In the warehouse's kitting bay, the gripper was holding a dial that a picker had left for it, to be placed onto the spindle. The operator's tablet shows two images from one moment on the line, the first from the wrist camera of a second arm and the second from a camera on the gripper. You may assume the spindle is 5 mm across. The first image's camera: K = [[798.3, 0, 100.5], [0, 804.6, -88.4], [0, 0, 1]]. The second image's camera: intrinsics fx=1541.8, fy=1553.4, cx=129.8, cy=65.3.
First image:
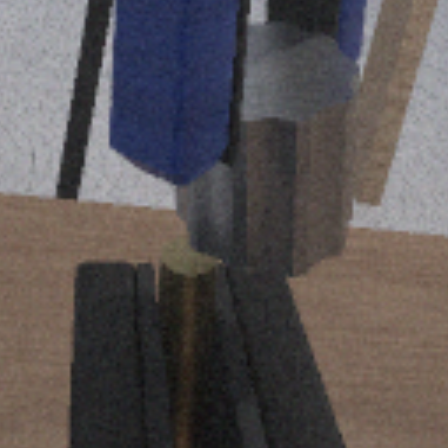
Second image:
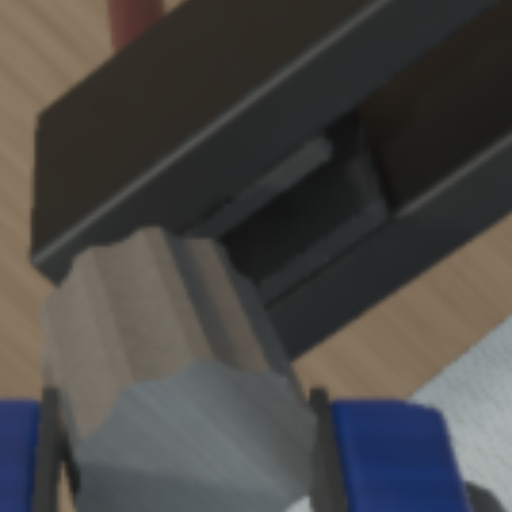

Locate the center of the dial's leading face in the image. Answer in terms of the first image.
x=262, y=211
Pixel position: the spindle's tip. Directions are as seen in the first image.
x=188, y=255
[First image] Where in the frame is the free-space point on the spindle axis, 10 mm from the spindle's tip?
x=192, y=153
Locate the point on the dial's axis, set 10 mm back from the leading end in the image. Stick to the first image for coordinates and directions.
x=262, y=112
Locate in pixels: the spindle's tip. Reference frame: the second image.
x=194, y=343
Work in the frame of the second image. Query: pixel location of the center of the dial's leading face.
x=147, y=326
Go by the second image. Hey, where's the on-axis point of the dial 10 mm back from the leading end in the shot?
x=180, y=421
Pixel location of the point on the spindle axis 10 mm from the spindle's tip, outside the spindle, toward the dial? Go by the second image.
x=210, y=437
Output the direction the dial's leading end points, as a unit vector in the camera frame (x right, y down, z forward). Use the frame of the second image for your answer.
[-0.19, -0.41, 0.89]
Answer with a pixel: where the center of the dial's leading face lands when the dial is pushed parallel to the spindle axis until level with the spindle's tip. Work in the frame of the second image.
x=141, y=285
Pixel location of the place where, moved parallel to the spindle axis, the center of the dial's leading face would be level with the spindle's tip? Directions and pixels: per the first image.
x=259, y=258
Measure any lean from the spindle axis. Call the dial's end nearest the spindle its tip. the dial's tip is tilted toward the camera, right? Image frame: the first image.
no
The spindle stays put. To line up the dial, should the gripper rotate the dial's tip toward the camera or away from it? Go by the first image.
Rotate the tip 7° toward the camera.
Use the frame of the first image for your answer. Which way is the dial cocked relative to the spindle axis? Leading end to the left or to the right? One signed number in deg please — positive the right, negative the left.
3
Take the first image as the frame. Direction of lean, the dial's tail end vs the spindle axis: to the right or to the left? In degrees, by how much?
left, 3 degrees
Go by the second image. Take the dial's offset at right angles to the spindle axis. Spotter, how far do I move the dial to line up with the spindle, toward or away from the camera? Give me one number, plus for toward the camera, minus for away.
-5 mm
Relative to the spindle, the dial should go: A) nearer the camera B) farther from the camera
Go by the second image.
B
